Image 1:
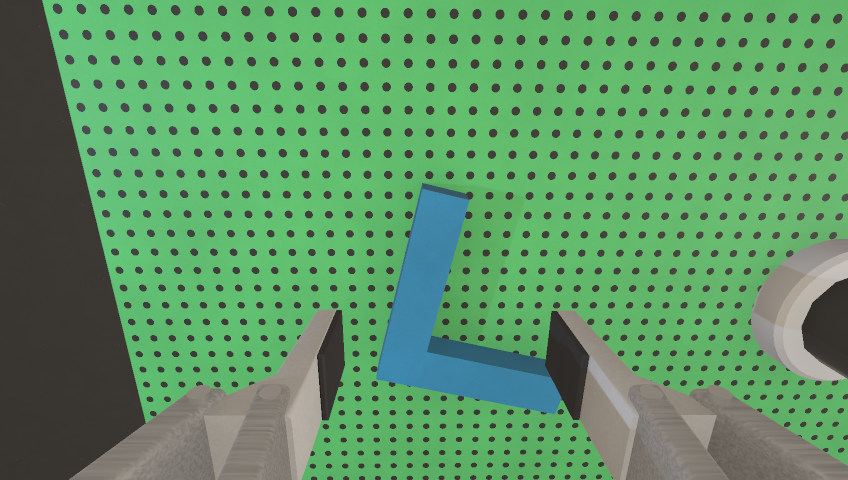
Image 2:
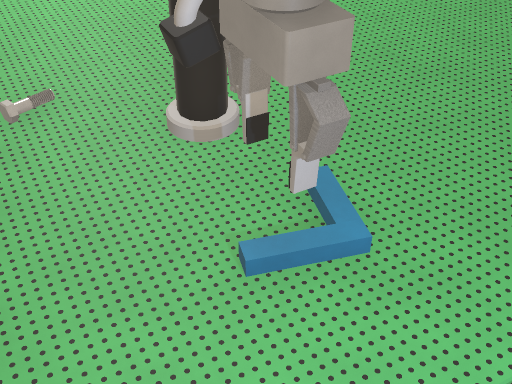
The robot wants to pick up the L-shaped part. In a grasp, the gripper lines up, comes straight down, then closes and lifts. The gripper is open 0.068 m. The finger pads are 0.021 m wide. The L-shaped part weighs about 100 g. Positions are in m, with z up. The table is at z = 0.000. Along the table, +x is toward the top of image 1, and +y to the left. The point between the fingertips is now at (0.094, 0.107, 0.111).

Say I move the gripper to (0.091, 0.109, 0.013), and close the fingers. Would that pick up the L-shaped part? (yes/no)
yes

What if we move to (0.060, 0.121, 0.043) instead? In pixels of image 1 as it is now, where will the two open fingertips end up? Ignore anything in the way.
(343, 325) and (473, 325)

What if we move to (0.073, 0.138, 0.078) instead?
(287, 339) and (447, 340)
